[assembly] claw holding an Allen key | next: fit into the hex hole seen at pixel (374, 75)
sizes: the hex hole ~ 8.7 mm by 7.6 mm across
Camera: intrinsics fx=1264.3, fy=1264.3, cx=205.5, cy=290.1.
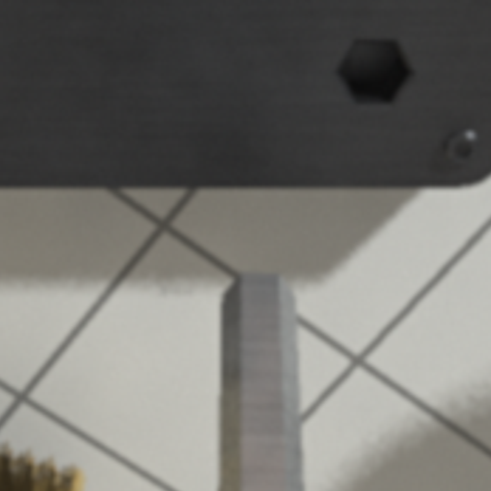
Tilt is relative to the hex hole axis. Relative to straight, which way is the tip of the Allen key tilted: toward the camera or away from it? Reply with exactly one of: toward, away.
toward

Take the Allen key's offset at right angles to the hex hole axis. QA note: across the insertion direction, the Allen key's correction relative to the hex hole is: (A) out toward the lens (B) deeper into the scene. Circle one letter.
A

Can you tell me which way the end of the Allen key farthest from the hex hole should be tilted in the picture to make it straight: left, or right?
Right

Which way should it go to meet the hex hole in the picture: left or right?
Right

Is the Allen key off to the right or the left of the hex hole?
It's off to the left.
